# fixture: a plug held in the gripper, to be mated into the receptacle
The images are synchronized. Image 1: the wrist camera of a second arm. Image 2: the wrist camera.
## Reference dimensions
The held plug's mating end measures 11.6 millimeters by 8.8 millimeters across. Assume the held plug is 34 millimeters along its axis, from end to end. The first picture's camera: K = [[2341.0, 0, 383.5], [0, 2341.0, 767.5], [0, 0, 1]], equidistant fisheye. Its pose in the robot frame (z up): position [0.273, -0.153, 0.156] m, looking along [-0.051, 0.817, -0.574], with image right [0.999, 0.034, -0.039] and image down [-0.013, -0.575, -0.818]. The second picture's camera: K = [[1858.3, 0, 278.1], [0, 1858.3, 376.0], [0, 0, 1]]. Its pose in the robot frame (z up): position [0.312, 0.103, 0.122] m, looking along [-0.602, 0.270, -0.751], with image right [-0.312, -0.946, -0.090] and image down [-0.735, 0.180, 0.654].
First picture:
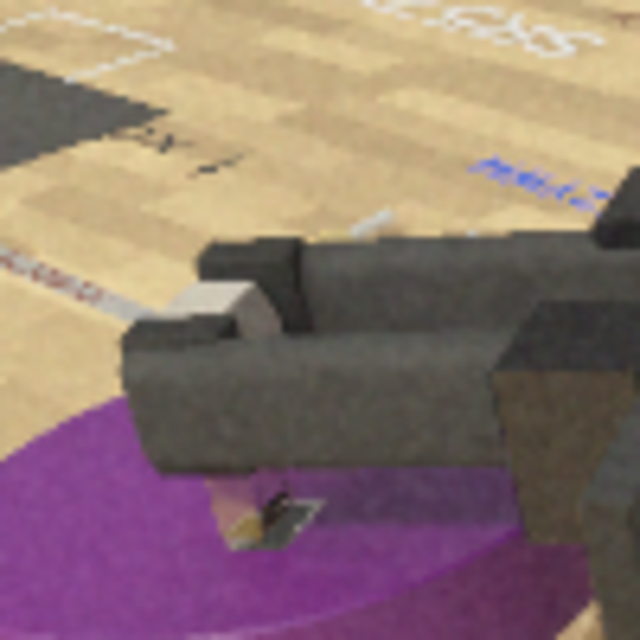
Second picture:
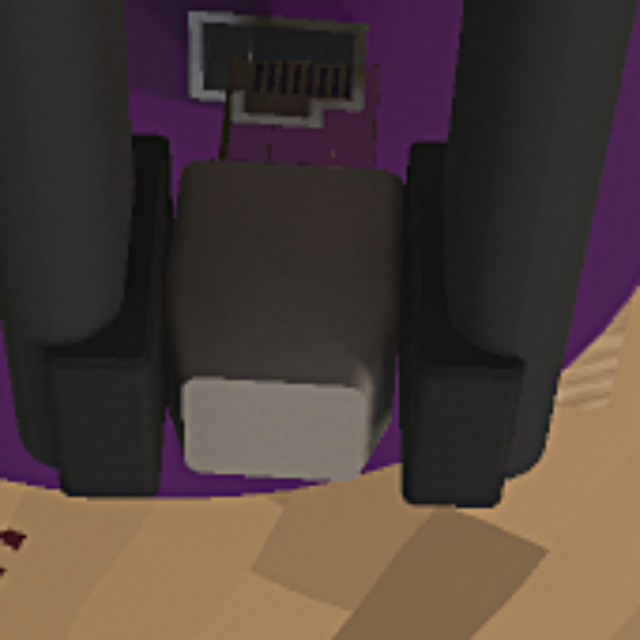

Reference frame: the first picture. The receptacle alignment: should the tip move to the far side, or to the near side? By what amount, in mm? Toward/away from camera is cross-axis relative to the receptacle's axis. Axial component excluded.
Far side, 1.5 mm
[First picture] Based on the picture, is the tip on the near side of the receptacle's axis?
Yes
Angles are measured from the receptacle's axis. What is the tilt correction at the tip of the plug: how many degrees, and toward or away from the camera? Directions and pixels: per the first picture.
2° toward the camera
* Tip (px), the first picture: [259, 520]
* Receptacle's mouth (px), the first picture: [275, 526]
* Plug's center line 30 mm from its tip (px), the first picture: [212, 329]
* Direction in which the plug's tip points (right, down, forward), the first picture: [0.19, 0.82, 0.54]
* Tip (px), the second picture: [304, 92]
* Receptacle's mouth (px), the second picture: [277, 61]
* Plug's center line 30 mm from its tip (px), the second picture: [278, 381]
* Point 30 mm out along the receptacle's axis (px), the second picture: [236, 346]
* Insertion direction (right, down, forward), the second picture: [0.09, -0.77, 0.63]
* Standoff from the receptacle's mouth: 2.2 mm
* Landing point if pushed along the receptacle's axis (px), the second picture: [306, 74]
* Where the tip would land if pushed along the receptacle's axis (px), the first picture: [262, 534]
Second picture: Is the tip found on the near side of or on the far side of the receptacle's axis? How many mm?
Far side, 0.9 mm
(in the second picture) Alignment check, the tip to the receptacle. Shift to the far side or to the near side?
Near side
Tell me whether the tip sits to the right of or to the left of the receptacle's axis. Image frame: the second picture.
Right
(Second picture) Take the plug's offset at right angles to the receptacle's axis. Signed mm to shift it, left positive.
2.4 mm
